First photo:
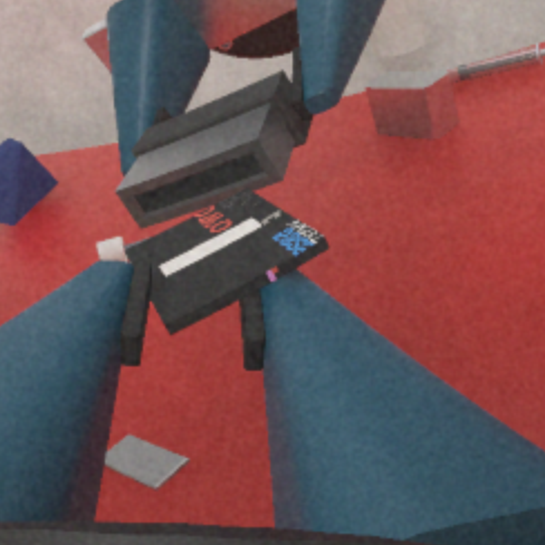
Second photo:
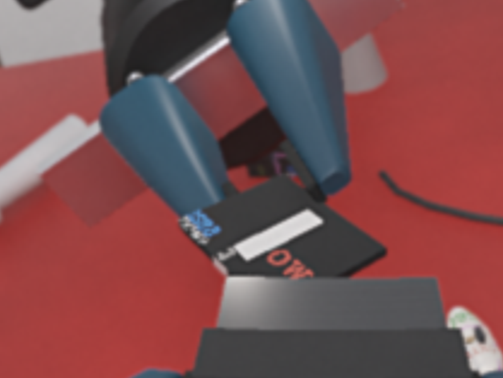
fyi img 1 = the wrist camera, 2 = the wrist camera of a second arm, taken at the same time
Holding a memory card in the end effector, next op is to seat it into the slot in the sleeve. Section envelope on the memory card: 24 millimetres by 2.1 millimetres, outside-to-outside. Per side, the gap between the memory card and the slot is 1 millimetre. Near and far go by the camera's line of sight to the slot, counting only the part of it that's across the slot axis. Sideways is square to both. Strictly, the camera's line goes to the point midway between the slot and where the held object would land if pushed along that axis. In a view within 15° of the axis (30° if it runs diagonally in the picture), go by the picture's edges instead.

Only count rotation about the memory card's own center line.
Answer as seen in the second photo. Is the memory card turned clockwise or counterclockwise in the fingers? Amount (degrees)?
clockwise, 26°
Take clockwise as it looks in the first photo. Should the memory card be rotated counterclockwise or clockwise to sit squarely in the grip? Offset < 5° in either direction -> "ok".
clockwise
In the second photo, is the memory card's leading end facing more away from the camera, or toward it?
toward
